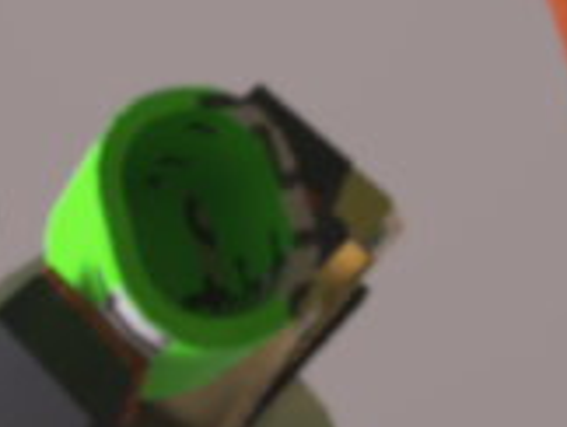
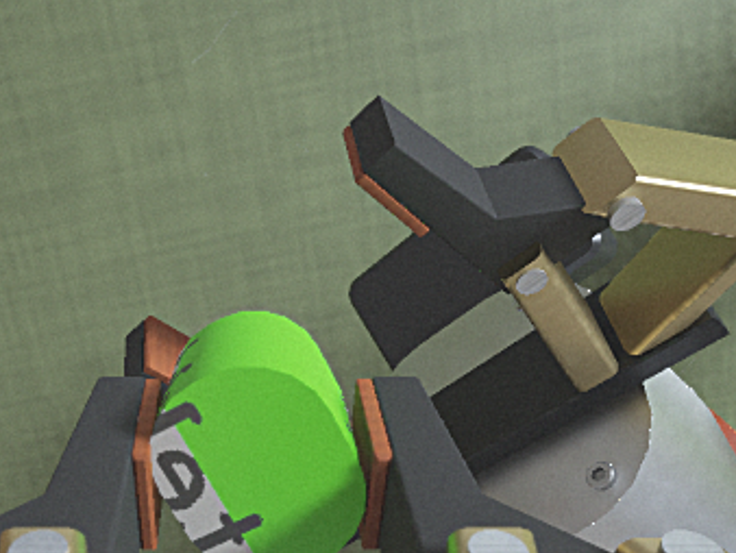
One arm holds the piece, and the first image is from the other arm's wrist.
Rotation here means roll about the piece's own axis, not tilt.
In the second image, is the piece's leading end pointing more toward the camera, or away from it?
Away

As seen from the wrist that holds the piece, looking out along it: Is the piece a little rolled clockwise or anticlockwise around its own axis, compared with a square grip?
Anticlockwise

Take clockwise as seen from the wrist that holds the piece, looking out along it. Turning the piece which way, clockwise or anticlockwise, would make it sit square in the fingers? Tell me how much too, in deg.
29° clockwise
